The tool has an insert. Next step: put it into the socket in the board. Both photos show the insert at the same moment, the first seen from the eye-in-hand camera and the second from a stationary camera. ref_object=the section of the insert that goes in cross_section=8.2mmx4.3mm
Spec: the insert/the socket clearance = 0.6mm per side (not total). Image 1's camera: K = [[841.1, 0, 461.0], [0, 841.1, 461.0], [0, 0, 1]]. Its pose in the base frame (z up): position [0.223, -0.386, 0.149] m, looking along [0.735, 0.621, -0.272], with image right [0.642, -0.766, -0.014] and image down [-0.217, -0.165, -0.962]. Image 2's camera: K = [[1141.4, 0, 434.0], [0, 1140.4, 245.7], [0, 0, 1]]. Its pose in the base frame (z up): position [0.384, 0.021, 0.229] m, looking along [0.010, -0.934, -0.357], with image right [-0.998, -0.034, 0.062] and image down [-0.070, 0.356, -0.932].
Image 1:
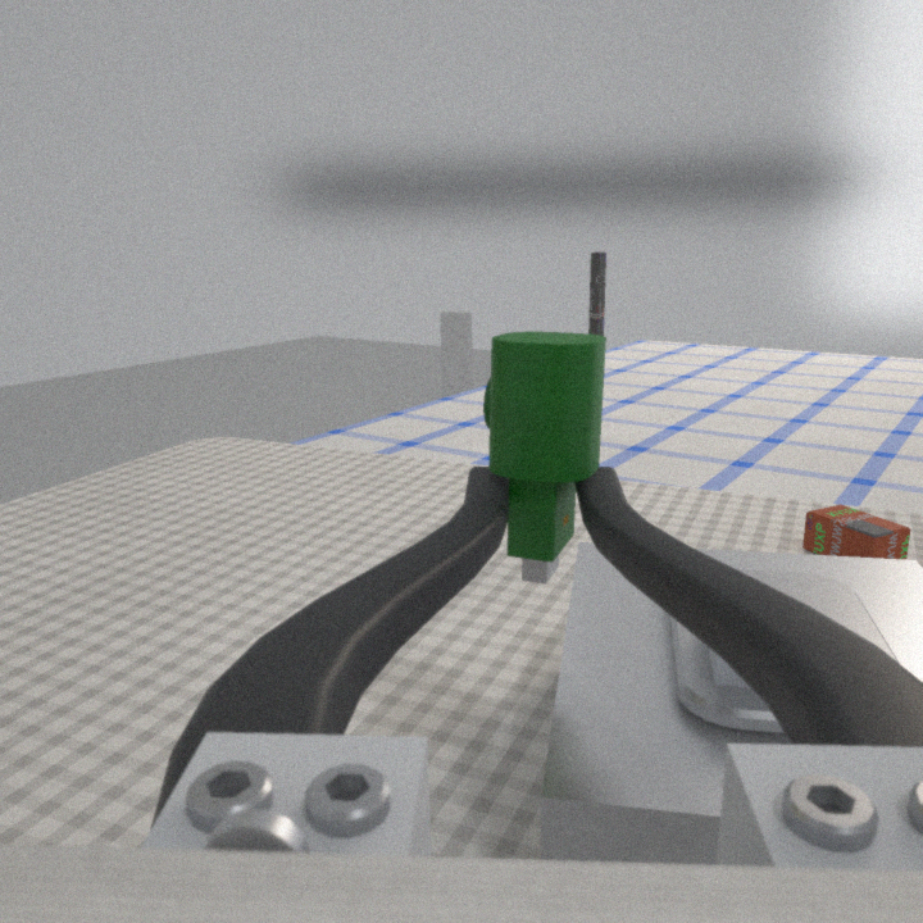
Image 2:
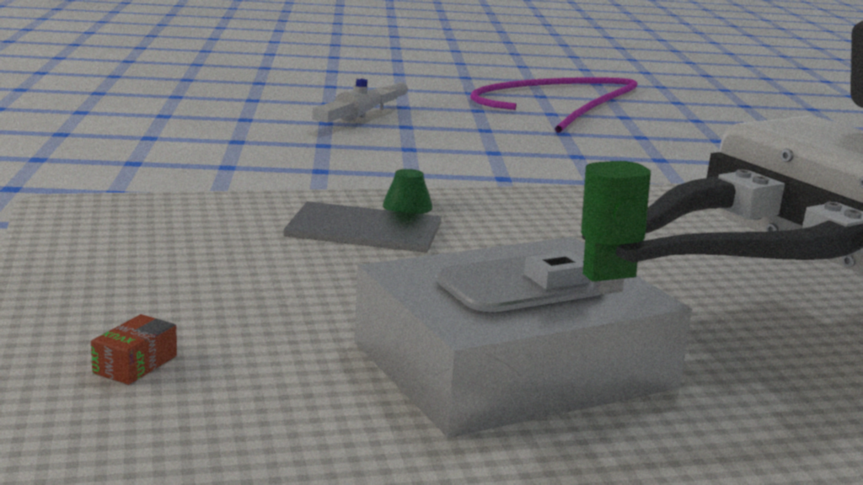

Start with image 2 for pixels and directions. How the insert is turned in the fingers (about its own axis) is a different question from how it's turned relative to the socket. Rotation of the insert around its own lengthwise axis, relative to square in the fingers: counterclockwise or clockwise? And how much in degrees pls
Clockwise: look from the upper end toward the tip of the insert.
clockwise, 17.0 deg
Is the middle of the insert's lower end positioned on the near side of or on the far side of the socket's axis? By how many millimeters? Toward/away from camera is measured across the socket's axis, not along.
near side, 30.9 mm
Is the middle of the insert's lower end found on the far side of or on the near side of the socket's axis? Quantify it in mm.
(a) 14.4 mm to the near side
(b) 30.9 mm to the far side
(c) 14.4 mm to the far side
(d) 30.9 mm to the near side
d
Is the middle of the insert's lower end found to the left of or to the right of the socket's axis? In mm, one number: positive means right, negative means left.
17.0
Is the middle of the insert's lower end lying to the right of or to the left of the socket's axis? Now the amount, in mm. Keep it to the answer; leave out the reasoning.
right, 17.0 mm
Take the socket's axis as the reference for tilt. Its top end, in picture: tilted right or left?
left
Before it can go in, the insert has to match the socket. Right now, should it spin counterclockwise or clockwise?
counterclockwise
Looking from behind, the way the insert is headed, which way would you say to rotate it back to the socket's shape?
Counterclockwise.
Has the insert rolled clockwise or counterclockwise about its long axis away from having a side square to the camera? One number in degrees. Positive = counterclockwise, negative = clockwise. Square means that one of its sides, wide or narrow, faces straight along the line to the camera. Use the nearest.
27.4
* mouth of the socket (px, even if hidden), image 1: x=758, y=623
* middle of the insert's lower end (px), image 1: x=540, y=574
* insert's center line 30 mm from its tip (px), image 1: x=547, y=399
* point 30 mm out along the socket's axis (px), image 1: x=775, y=438
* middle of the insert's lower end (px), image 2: x=608, y=290
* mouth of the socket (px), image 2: x=558, y=261
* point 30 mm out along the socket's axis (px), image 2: x=567, y=177
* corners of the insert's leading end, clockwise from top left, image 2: x=594, y=289, x=616, y=287, x=622, y=292, x=599, y=294
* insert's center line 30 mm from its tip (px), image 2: x=615, y=200
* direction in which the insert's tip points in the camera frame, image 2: [-0.02, 0.93, 0.35]
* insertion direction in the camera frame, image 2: [-0.06, 0.93, 0.36]
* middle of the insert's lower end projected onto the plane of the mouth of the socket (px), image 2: x=606, y=302
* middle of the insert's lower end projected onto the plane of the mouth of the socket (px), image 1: x=540, y=595
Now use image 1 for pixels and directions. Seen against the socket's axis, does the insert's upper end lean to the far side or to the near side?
far side
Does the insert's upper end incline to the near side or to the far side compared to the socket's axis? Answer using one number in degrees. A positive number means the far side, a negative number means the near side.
2.0
